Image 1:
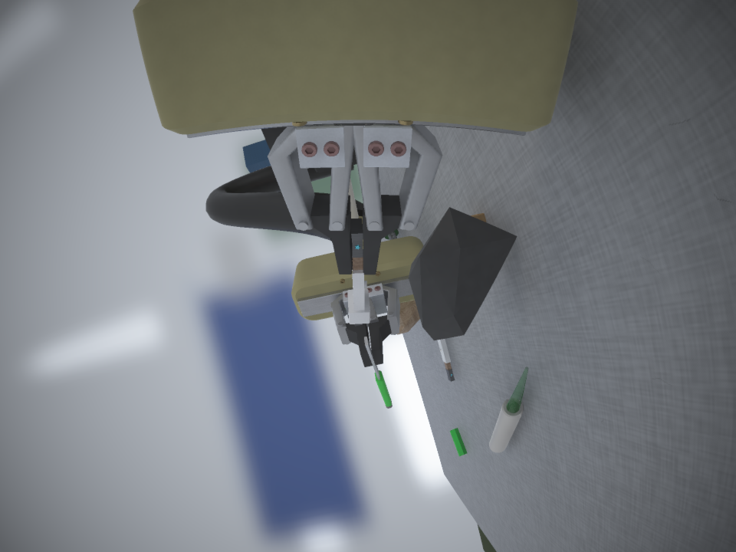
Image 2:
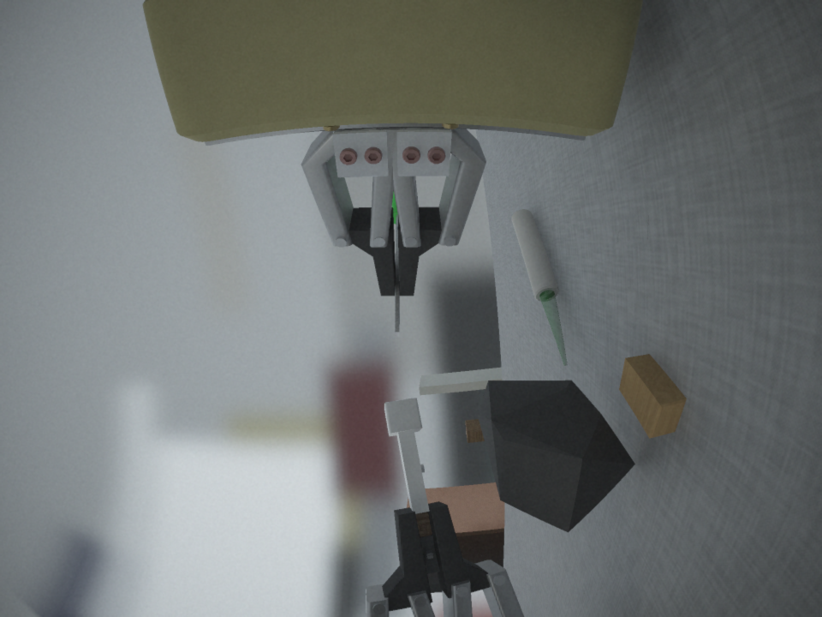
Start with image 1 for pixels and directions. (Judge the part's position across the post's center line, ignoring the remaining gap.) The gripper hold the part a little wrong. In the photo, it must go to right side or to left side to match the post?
Left side
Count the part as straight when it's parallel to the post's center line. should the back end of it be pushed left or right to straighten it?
left
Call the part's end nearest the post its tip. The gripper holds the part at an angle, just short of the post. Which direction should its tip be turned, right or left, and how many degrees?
Right, 10 degrees
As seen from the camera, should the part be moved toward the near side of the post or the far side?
near
